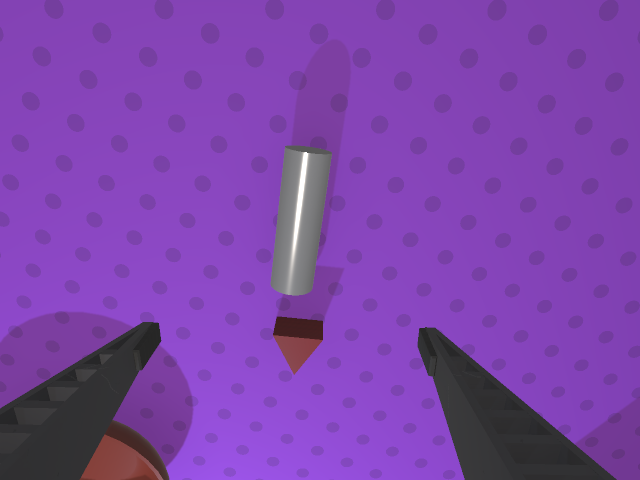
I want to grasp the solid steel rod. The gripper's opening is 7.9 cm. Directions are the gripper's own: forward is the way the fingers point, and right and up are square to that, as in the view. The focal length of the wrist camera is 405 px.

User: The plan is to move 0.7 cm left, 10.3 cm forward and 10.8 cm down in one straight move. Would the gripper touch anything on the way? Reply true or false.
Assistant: false

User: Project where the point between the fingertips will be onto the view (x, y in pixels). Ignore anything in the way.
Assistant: (292, 389)

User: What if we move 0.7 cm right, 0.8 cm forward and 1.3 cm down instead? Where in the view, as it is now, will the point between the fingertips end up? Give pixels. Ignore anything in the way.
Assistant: (311, 355)

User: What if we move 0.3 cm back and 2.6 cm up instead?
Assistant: (287, 260)
